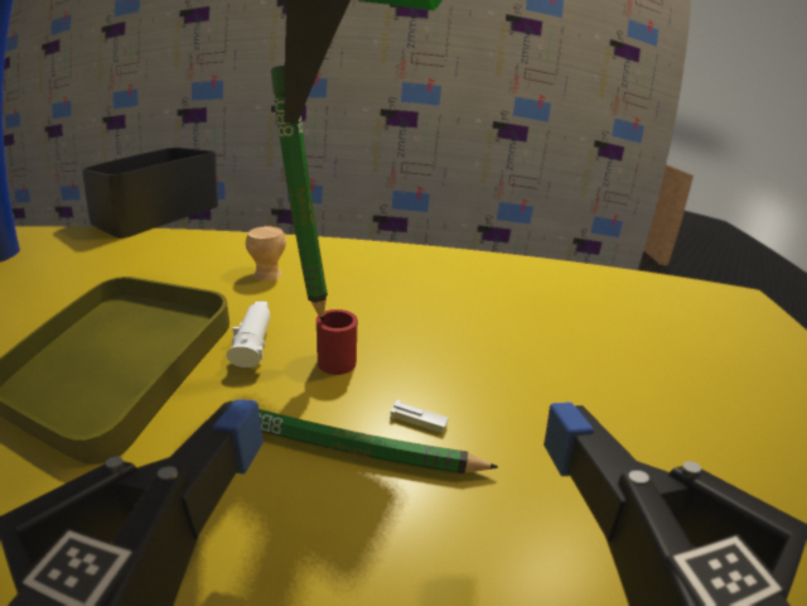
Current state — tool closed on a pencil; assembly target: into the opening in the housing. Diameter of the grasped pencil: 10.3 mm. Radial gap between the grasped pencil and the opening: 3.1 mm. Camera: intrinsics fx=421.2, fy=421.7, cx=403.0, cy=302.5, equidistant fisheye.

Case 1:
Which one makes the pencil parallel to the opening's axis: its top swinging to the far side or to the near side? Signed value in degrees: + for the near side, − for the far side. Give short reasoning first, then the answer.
Leading end at (322, 320)
50 mm back along its center line: (305, 228)
If it were straight, that would be at (322, 226)
The difference has a component of 0.5 px to the near side
At about 0.73 px/mm, that's 0.5 / 0.73 = 0.7 mm
Its top leans asin(0.7 / 50) = 1° that way, so its leading end points to the far side
Final answer: -1
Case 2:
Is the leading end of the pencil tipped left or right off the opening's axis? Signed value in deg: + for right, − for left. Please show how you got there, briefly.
Leading end at (322, 320)
50 mm back along its center line: (305, 228)
If it were straight, that would be at (322, 226)
The difference has a component of 16.9 px left
At about 2.2 px/mm, that's 16.9 / 2.2 = 7.7 mm
Its top leans asin(7.7 / 50) = 9° that way, so its leading end points right
Final answer: +9
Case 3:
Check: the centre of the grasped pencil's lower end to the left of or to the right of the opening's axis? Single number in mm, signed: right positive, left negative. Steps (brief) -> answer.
Leading end at (322, 320), opening at (336, 319)
Gap along the axis ≈ 0.2 mm
Pushed straight in, it lands at (322, 321)
Its miss has a component of 14.4 px left
Scale that way ≈ 1.96 px/mm
Offset = 14.4 / 1.96 = 7.3 mm
Final answer: -7.3
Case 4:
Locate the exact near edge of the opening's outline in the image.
(337, 328)
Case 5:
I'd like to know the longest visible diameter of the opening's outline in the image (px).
32 px
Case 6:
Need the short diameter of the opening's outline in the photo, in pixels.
17 px
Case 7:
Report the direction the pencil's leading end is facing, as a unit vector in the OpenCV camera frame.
[0.06, 0.85, 0.52]
